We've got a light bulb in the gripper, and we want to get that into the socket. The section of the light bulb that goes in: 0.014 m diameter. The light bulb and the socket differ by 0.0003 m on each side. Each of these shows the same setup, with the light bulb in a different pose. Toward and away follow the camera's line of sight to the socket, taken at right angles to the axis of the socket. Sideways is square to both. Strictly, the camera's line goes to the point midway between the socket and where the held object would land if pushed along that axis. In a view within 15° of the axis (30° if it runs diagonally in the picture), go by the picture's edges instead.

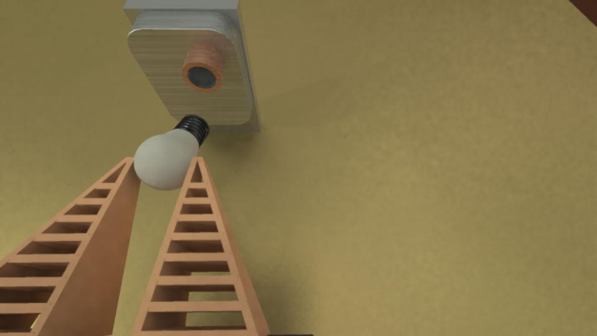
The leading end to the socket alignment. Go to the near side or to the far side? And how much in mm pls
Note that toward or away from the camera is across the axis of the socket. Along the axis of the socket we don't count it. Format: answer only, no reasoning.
Near side, 6.2 mm
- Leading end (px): [196, 126]

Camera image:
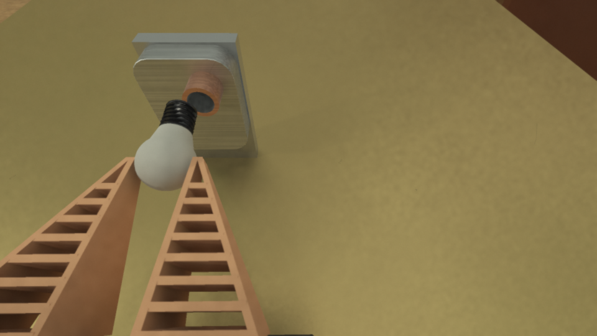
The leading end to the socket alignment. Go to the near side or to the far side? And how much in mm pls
Far side, 11.3 mm
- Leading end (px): [182, 109]

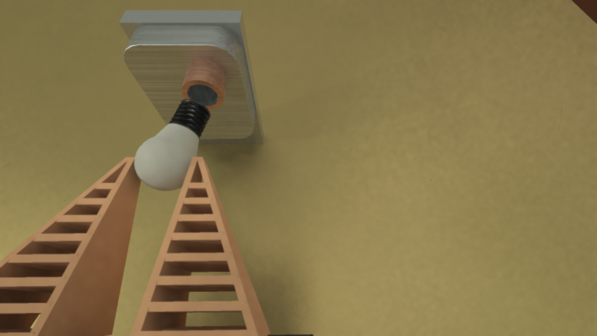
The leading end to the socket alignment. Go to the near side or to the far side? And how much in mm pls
Far side, 3.2 mm
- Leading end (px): [196, 108]

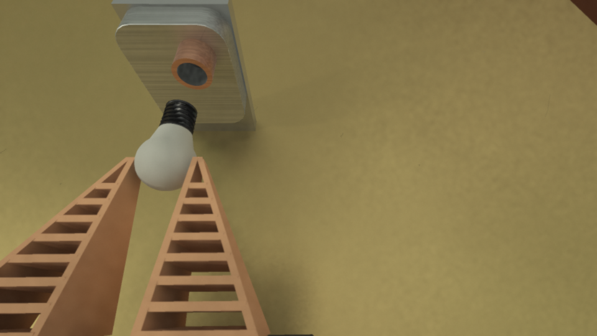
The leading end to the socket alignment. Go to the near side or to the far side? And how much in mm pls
Far side, 0.1 mm
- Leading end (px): [182, 109]

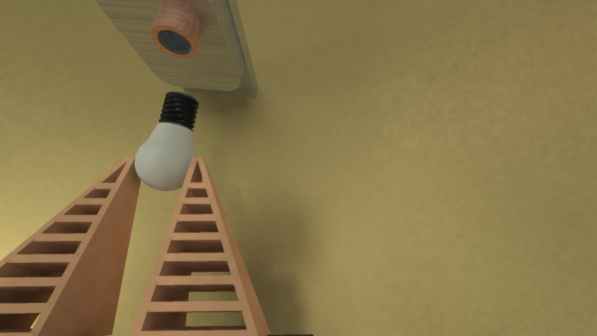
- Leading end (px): [183, 98]

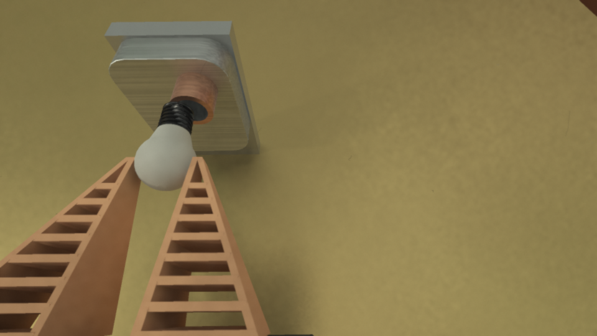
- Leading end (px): [179, 111]

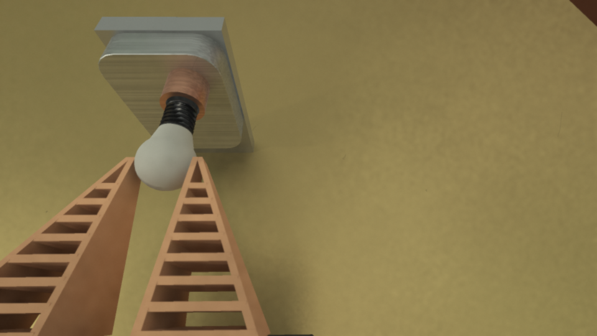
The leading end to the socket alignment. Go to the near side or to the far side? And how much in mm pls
0.0 mm
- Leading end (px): [182, 109]

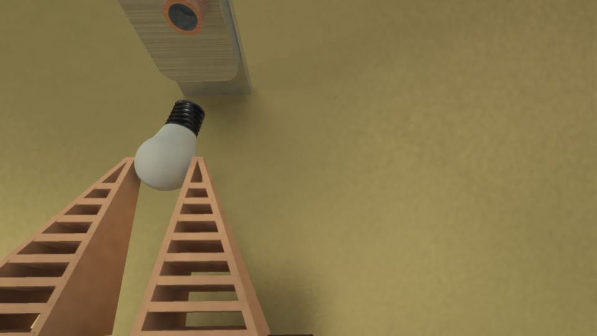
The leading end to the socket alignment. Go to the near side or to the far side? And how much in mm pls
Near side, 3.5 mm
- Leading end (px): [190, 109]
